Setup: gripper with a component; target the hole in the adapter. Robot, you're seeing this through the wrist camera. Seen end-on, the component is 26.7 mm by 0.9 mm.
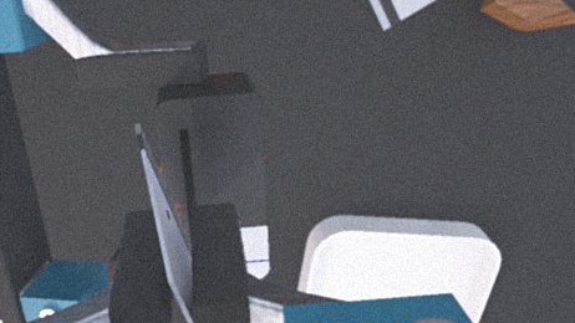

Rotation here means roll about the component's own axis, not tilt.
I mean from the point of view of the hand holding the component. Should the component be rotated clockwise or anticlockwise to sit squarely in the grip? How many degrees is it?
13° clockwise
